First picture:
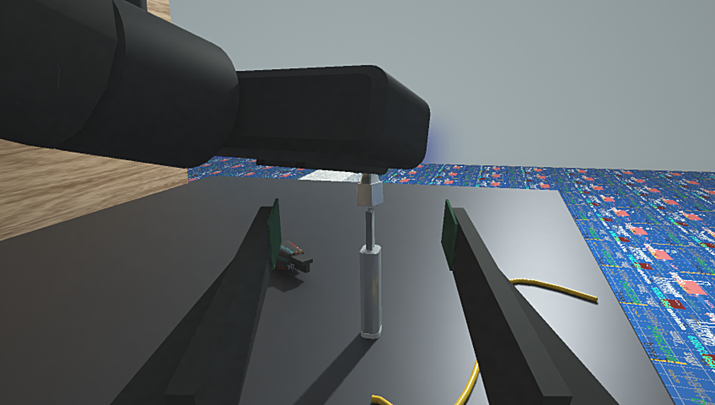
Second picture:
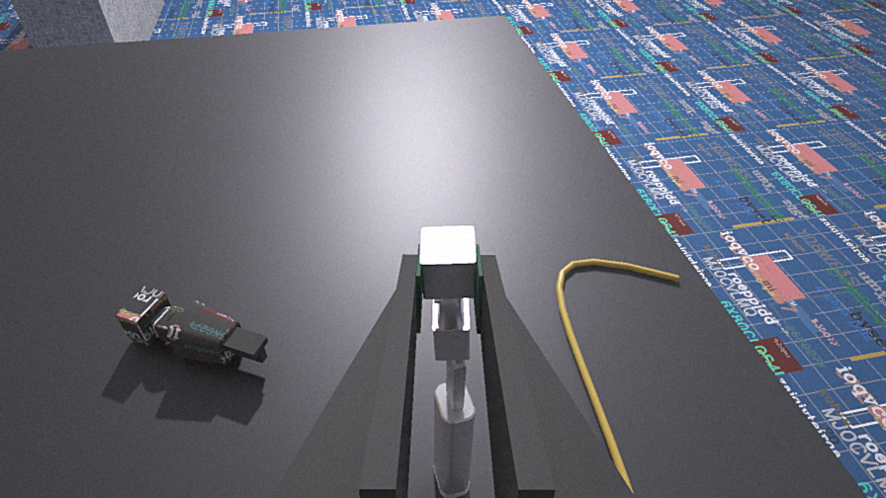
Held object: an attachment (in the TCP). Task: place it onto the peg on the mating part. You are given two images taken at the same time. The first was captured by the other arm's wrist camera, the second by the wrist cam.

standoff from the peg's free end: 2.0 mm

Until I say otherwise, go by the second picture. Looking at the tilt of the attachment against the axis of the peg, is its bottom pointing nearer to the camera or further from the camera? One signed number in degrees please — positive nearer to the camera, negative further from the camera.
4
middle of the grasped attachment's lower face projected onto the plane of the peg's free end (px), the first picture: (370, 207)
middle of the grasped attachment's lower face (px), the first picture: (370, 204)
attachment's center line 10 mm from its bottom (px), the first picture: (370, 188)

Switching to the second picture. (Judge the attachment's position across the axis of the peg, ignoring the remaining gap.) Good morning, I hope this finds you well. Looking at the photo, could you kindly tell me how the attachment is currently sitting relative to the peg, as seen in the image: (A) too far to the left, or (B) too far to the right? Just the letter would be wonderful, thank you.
A

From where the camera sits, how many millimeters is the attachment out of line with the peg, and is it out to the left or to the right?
1.6 mm, to the left

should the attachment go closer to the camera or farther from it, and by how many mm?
closer to the camera, 3.5 mm

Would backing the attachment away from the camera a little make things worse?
Yes
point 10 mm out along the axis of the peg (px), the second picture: (457, 335)
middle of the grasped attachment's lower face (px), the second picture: (452, 342)
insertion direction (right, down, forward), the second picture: [-0.01, 0.73, 0.68]

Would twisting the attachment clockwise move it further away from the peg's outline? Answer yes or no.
Yes

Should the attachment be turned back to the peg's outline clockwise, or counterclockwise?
counterclockwise
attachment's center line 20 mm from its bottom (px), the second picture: (450, 296)
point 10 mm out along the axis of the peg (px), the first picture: (369, 193)
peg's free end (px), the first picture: (369, 209)
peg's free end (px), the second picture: (456, 355)
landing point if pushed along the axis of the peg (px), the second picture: (452, 346)

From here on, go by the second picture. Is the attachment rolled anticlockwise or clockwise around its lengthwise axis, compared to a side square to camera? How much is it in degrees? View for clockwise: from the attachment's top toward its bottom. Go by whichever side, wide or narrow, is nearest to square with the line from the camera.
1° clockwise

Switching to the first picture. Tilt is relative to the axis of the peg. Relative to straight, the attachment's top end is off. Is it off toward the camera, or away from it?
away

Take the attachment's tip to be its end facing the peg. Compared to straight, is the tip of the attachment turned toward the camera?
Yes
